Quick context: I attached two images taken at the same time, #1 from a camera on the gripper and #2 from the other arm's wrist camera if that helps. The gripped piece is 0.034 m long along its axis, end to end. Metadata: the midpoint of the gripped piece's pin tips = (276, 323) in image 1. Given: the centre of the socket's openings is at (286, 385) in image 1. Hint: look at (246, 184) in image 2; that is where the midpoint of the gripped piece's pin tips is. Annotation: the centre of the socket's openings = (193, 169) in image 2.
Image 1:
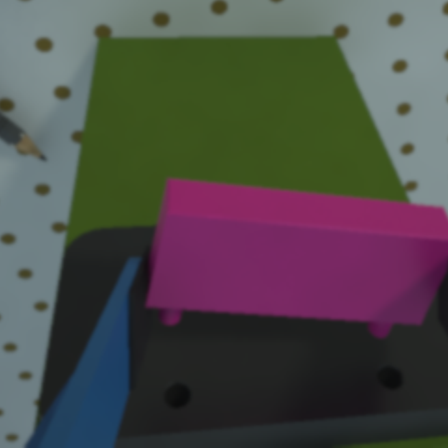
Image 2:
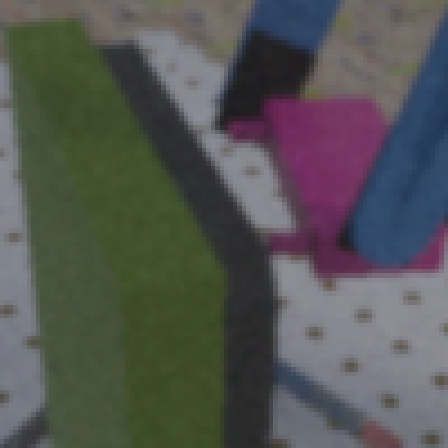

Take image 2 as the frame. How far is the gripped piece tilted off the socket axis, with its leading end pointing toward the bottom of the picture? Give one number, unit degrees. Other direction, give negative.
-4

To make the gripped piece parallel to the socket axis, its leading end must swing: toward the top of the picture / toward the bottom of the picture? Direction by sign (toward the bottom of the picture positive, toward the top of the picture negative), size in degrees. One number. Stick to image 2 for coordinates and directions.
4

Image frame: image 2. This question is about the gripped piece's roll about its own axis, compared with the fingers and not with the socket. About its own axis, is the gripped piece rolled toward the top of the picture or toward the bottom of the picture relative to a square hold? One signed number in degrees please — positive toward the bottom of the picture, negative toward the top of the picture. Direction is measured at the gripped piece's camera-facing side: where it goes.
5

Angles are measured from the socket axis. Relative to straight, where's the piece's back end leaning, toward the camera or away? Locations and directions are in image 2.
It's leaning toward the camera.

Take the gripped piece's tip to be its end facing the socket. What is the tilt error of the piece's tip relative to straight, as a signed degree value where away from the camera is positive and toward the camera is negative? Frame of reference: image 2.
+8°

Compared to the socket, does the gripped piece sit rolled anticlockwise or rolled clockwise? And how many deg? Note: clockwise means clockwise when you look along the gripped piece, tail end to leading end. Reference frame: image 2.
Clockwise, 1 deg

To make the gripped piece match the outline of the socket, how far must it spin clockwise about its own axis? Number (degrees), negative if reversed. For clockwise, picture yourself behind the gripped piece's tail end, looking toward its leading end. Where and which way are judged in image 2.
-1

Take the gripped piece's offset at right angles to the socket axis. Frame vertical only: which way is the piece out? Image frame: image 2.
Toward the bottom

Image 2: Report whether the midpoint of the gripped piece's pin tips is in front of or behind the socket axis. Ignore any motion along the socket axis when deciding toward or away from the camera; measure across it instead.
Behind

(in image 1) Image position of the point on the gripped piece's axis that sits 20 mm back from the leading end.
(299, 258)

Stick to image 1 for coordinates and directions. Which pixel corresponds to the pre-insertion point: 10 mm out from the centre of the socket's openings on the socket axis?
(290, 355)

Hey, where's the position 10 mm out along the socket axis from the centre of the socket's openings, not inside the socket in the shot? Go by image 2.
(242, 163)

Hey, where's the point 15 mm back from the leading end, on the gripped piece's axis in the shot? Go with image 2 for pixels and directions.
(318, 181)

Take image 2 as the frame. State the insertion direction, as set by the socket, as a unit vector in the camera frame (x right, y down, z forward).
[-0.94, 0.19, -0.27]

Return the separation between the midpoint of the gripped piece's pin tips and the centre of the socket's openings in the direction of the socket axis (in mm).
11.9 mm

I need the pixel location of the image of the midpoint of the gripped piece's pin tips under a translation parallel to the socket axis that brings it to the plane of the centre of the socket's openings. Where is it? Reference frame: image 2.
(190, 192)

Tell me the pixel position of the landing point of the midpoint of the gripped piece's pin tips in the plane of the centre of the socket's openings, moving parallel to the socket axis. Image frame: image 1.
(272, 359)
